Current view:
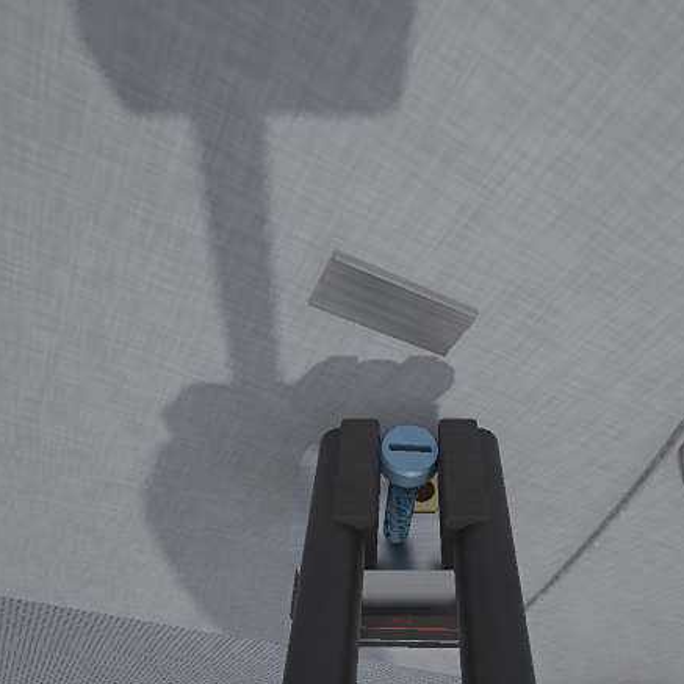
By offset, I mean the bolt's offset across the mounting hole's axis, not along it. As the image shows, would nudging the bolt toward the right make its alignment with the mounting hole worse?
No
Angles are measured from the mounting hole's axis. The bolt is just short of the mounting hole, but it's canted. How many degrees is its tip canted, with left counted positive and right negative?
+6°
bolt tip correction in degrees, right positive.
6
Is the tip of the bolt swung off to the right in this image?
No.
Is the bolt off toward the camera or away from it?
toward
